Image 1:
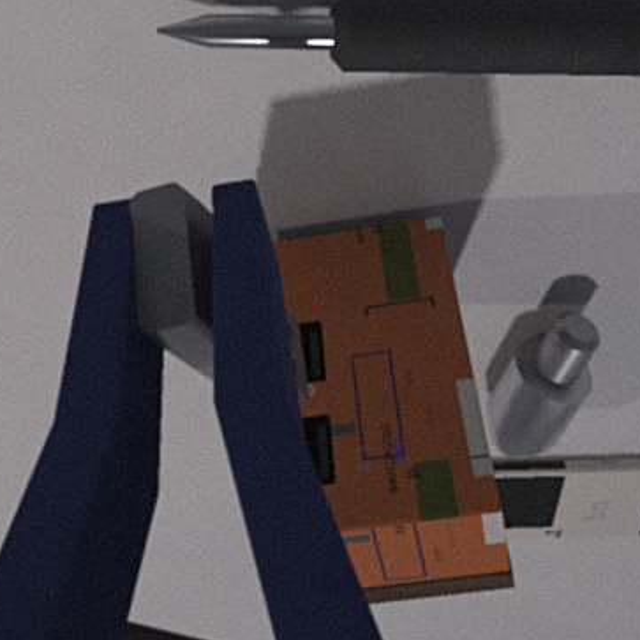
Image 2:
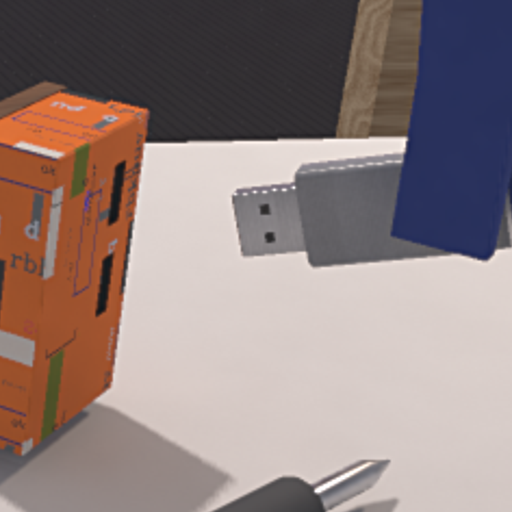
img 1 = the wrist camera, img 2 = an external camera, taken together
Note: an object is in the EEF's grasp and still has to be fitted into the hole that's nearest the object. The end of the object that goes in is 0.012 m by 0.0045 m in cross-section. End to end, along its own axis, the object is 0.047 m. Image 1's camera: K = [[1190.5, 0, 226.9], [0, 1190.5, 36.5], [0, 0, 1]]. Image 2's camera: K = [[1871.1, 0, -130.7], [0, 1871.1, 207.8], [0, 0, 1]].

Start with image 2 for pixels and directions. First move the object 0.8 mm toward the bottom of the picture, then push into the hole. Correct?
No. Tilt the object's back end 21 degrees toward the bottom of the picture and 3 degrees to the near side, pivoting on its tip. Then make that move, and push it straight in.
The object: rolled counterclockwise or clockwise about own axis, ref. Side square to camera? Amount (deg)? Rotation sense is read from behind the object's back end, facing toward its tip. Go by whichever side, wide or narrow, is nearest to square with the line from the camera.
counterclockwise, 15 degrees
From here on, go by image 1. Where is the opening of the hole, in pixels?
x=317, y=449
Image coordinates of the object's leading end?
x=289, y=362
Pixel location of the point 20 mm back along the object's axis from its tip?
x=242, y=322
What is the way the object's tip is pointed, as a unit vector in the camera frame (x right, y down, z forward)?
[0.36, 0.48, 0.80]
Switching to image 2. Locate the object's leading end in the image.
x=239, y=223
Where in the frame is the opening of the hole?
x=116, y=193
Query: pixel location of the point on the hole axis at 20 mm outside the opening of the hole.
x=214, y=220
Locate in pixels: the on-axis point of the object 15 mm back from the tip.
x=321, y=214
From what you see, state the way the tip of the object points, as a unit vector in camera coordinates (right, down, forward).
[-0.90, 0.11, 0.43]
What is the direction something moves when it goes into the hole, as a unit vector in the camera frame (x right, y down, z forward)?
[-0.84, -0.26, 0.49]
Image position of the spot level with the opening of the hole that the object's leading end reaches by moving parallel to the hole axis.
x=117, y=189
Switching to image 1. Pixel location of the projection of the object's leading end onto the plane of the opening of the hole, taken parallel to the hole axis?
x=317, y=454
